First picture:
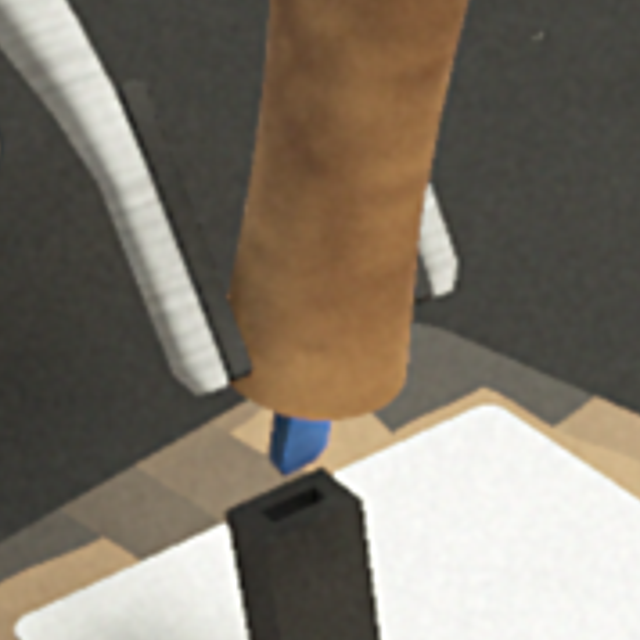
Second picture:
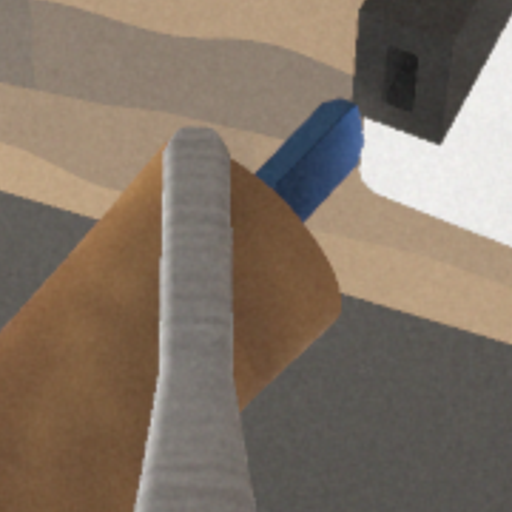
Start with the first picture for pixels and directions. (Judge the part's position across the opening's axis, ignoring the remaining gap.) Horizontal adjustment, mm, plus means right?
-0.7 mm
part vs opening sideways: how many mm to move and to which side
0.7 mm, left
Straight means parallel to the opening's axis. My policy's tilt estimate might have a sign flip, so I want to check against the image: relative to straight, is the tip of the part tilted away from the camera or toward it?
The tip is tilted away from the camera.
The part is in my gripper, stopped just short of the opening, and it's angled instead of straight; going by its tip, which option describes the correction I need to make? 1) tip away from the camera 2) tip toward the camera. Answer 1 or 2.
2
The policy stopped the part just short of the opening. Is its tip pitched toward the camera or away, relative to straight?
Its tip is pitched away from the camera.
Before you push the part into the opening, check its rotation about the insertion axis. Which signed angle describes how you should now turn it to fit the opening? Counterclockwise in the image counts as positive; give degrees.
-10°
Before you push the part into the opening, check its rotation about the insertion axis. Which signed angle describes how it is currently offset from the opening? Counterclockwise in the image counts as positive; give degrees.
+10°
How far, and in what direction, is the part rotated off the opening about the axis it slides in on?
10 degrees counterclockwise
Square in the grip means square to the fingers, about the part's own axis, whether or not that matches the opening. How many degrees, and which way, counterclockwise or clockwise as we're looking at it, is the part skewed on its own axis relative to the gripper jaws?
9 degrees counterclockwise
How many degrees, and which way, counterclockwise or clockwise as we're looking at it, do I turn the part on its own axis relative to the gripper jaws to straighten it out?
9 degrees clockwise
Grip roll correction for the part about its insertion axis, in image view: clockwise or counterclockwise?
clockwise
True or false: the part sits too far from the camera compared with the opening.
False
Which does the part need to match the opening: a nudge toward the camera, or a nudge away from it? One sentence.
It needs a nudge away from the camera.
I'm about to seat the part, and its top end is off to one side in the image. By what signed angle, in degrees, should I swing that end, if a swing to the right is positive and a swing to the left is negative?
-13°
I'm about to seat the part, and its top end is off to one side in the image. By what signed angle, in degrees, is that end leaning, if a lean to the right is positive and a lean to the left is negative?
13°
